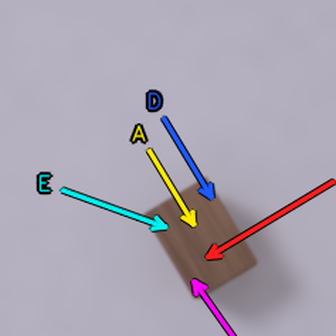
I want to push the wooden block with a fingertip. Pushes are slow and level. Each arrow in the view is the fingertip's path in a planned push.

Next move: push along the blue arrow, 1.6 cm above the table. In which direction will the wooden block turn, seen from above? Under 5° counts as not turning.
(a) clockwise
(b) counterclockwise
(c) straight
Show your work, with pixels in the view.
The push goes from (164, 118) to (211, 197).
In the view, it goes mostly down.
The center of mass is at (203, 241).
The push's line passes right of the center of mass.
Pushing down, right of the center of mass, turns it clockwise.
Answer: a
